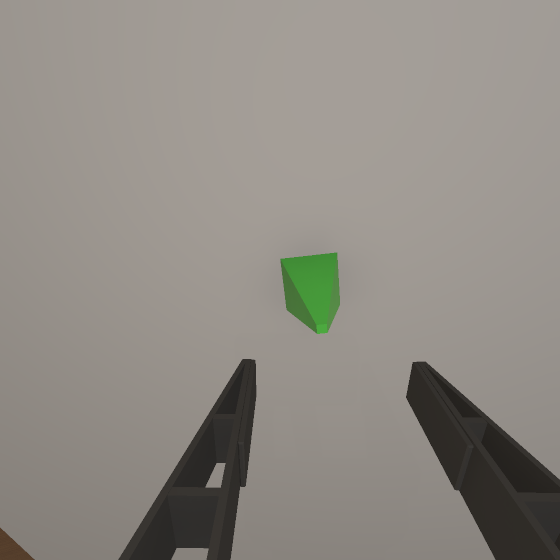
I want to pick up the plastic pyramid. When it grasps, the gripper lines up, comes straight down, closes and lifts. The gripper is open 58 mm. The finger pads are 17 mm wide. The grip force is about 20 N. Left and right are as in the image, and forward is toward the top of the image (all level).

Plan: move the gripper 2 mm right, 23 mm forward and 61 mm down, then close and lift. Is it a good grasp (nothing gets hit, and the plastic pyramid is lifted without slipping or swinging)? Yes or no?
No
